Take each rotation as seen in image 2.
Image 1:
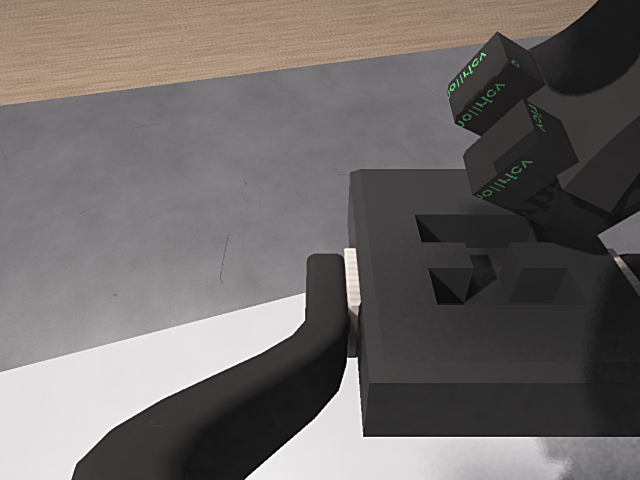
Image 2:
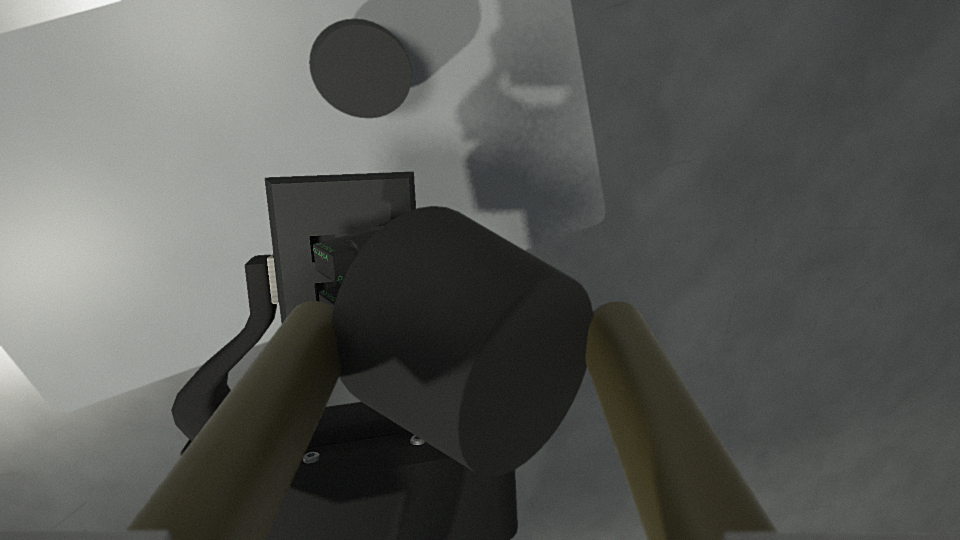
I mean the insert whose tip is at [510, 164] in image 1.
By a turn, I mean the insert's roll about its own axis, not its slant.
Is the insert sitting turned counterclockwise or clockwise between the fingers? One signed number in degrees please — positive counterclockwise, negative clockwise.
-2
